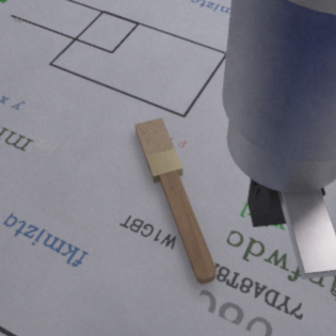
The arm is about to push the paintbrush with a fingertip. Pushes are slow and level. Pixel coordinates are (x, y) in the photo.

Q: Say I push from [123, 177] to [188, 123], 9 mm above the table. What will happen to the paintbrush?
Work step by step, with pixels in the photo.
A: In the photo, it goes mostly right.
The center of mass is at [171, 184].
The push's line passes above the center of mass.
Pushing right, above the center of mass, turns it clockwise.
Answer: It slides, and turns clockwise by about 30° (seen from above).
